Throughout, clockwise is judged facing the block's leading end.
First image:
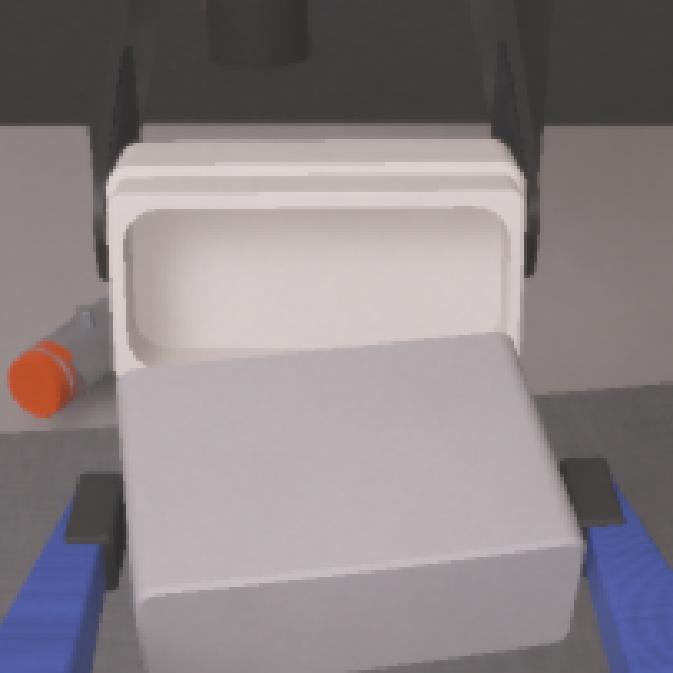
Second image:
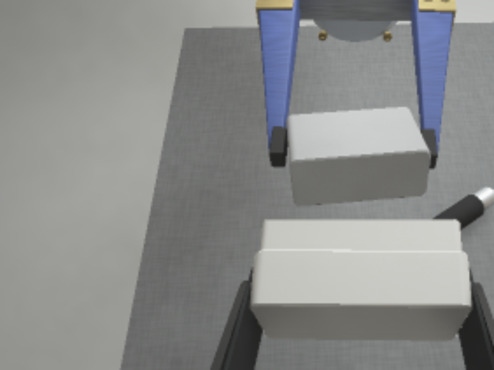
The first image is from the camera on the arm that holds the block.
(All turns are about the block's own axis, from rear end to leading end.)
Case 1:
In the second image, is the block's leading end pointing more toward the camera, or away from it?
Toward
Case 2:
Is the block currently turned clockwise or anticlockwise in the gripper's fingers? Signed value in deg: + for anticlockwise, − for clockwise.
2
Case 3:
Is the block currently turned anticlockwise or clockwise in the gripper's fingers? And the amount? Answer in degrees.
Anticlockwise, 2°
